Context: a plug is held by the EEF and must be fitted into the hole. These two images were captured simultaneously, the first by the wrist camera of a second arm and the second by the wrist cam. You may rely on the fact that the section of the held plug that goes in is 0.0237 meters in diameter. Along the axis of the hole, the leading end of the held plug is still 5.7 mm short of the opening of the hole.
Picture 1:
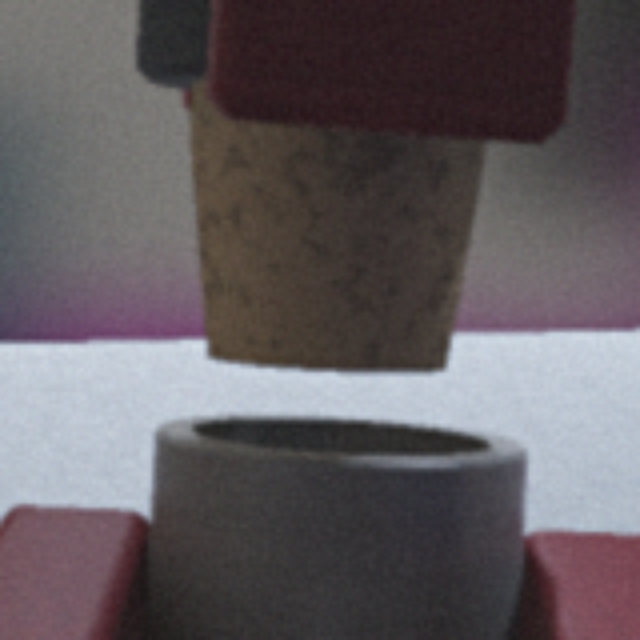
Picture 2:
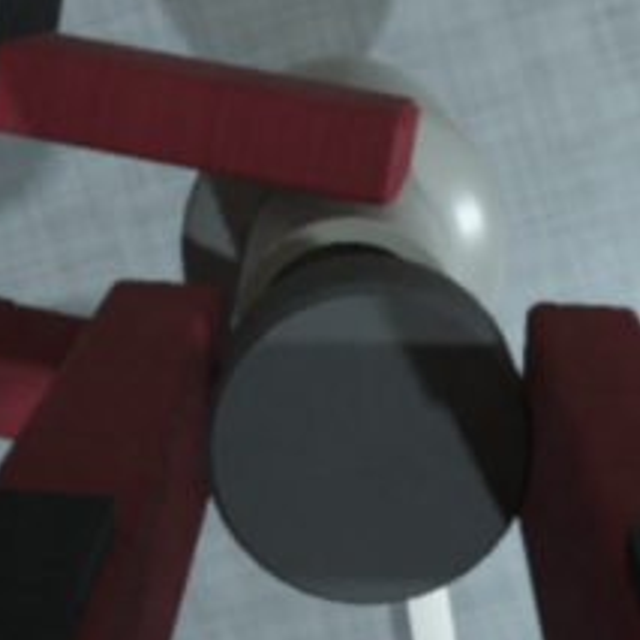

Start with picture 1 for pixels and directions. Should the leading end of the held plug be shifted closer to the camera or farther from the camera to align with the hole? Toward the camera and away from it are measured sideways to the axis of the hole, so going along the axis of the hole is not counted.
Closer
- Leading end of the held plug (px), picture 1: (326, 362)
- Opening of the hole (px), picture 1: (341, 435)
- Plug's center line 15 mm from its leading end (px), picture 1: (336, 176)
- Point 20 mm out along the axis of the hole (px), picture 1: (353, 185)
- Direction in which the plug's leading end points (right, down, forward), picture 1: [-0.05, 1.00, -0.02]
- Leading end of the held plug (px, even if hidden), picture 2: (360, 338)
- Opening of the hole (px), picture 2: (348, 333)
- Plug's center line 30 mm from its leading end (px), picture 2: (368, 432)
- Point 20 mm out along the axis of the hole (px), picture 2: (351, 389)
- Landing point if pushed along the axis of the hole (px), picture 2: (359, 324)
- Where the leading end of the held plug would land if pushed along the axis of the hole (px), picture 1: (323, 432)
